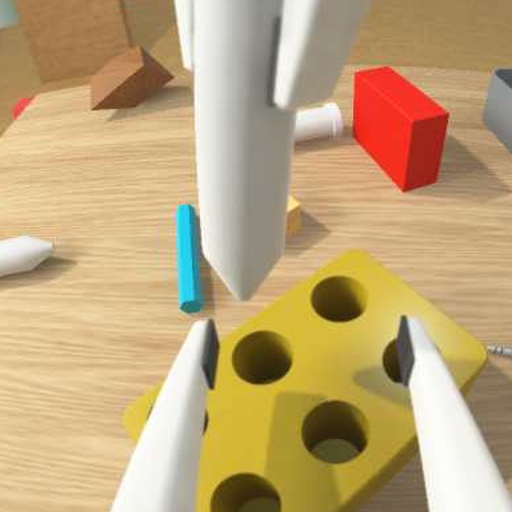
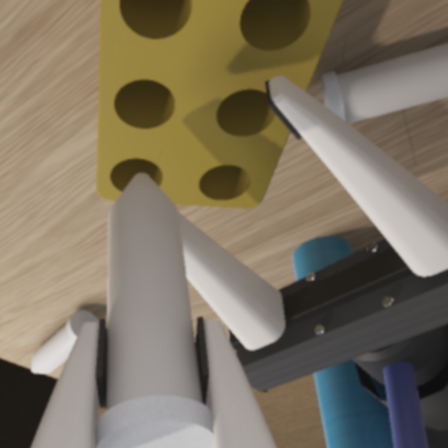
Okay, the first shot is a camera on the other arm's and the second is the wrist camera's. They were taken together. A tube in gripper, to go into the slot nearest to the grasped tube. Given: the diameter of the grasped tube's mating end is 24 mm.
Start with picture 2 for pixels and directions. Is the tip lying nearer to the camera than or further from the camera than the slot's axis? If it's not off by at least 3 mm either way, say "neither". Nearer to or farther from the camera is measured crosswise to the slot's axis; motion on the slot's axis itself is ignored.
neither

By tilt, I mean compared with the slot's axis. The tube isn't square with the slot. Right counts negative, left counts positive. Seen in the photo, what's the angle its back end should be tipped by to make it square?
2°

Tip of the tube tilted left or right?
Left

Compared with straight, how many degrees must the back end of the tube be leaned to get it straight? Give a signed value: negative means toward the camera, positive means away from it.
+10°

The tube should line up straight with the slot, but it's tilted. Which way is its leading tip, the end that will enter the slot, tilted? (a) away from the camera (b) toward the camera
a
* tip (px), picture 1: (243, 294)
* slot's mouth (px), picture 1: (262, 357)
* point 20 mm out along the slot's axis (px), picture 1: (255, 330)
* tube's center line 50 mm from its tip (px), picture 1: (244, 161)
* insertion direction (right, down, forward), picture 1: [0.01, 0.62, 0.78]
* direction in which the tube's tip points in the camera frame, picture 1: [-0.13, 0.69, 0.71]
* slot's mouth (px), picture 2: (144, 105)
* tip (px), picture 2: (141, 179)
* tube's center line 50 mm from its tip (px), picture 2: (147, 281)
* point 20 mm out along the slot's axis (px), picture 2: (145, 139)
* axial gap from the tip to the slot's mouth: 40.5 mm
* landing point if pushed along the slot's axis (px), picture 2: (141, 105)
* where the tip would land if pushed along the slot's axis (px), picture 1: (259, 355)

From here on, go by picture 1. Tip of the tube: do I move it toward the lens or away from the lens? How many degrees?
Away from the lens, 3°

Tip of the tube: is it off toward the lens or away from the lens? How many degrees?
Toward the lens, 3°

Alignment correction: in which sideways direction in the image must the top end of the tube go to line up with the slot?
Left

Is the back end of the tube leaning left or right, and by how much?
Right, 9°
